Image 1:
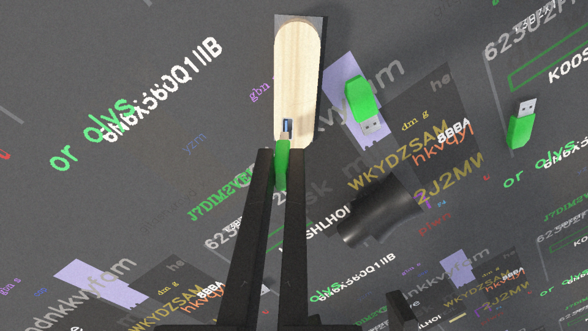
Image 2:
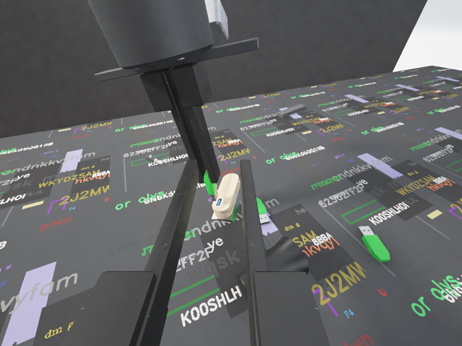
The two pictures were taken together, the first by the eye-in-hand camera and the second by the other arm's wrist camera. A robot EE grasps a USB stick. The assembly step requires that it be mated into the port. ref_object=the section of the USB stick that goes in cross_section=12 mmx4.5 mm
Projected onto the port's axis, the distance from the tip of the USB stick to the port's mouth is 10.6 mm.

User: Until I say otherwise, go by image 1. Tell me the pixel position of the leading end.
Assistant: (284, 141)
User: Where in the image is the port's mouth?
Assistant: (287, 129)
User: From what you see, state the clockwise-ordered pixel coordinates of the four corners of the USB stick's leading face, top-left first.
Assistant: (280, 131), (288, 131), (289, 151), (281, 151)
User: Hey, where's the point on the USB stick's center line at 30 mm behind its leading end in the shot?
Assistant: (281, 171)
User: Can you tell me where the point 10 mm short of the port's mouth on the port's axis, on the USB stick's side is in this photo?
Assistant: (286, 136)
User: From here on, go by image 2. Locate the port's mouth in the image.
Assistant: (219, 202)
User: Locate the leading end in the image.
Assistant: (215, 197)
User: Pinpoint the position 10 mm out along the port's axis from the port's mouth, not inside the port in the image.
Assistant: (217, 196)
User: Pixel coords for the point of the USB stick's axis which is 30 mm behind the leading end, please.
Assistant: (209, 178)
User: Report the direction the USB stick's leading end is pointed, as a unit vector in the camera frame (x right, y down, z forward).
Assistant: [0.19, 0.78, 0.60]
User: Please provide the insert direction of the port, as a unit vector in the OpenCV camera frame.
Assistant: [0.19, 0.78, 0.60]
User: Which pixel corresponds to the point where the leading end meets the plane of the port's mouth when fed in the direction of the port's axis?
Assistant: (217, 203)
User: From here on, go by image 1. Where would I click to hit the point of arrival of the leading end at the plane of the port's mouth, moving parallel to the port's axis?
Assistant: (285, 133)
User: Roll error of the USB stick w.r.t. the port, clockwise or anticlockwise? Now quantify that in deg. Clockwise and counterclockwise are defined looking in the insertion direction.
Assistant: anticlockwise, 3°
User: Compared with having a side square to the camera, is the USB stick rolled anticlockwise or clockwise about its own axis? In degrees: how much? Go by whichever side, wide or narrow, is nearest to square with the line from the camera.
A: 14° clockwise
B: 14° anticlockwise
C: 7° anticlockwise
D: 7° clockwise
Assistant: C
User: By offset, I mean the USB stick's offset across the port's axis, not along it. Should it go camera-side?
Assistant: Yes.
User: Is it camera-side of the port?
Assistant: No.
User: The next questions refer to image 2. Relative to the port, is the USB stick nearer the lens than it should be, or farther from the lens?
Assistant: Nearer
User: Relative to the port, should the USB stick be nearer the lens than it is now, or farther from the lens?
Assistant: Farther
